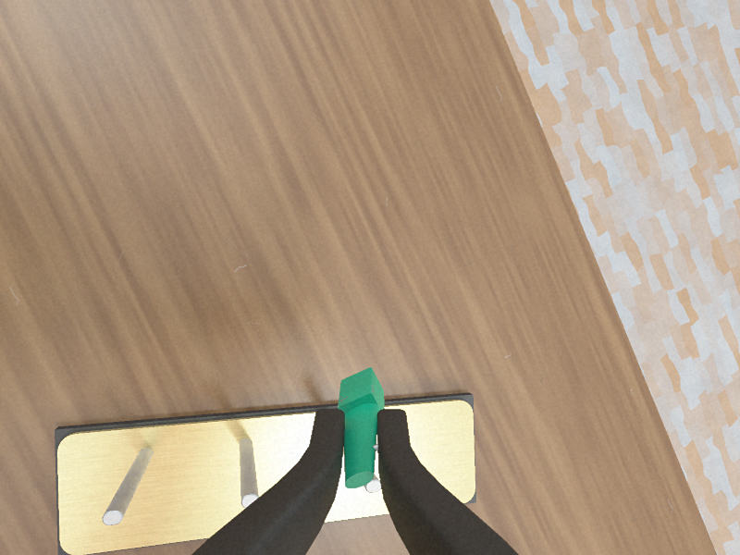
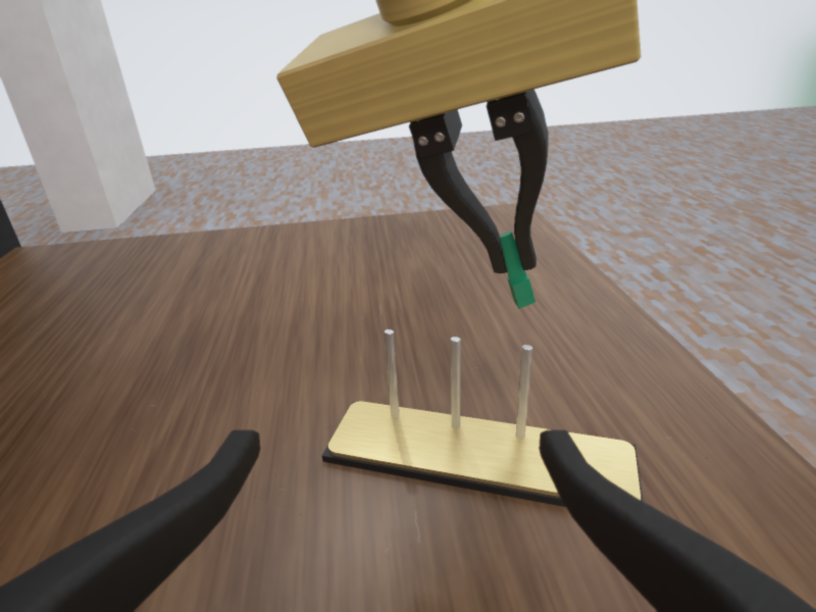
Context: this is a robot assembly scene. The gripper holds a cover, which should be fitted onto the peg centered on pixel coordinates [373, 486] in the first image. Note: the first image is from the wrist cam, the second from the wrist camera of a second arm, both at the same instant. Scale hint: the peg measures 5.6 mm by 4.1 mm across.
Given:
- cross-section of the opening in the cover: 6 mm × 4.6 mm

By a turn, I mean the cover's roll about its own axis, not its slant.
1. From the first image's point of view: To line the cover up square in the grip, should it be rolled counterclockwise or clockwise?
Clockwise
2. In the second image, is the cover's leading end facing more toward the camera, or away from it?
Away
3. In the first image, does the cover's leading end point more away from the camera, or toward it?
Away
